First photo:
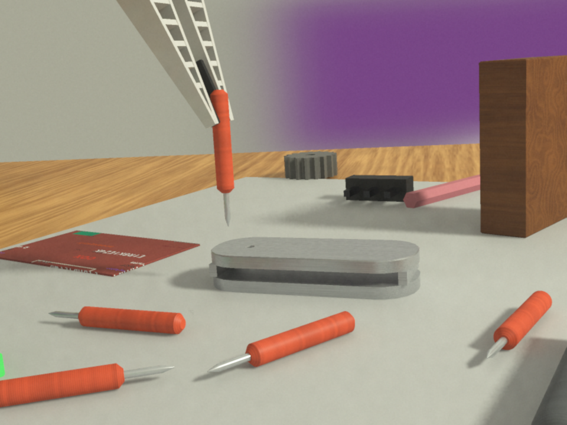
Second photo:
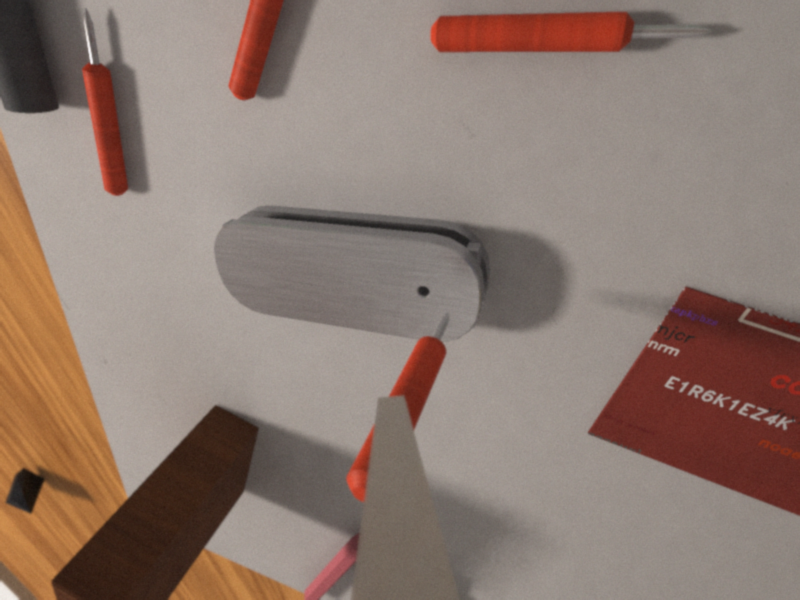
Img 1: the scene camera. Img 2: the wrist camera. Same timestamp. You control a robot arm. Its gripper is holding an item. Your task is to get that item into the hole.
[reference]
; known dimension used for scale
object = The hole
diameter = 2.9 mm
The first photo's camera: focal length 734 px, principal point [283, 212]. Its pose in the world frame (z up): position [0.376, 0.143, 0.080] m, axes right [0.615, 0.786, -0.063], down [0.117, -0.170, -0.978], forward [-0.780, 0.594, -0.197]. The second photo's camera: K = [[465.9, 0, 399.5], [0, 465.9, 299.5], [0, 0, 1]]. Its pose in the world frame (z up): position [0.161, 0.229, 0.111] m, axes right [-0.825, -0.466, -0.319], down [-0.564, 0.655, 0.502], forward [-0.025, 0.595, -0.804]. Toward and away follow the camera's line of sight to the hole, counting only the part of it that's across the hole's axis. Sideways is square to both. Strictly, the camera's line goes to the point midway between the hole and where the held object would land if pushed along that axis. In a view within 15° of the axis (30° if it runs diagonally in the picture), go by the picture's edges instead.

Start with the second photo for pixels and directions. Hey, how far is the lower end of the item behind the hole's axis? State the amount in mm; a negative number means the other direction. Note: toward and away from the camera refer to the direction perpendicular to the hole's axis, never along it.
-3.2

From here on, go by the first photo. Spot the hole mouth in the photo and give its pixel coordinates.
[250, 246]

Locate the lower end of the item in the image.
[228, 226]

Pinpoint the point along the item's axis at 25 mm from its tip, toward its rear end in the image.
[223, 160]

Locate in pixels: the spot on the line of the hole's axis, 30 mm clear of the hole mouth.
[244, 167]

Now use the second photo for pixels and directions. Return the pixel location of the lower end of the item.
[448, 312]

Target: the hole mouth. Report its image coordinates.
[423, 292]

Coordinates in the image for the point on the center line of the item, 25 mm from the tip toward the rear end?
[416, 380]

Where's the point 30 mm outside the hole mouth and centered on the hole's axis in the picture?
[381, 365]

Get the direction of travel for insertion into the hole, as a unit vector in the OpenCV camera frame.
[0.32, -0.50, 0.80]

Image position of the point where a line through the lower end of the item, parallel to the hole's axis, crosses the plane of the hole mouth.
[455, 296]

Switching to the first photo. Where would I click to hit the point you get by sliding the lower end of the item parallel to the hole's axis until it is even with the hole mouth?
[229, 246]
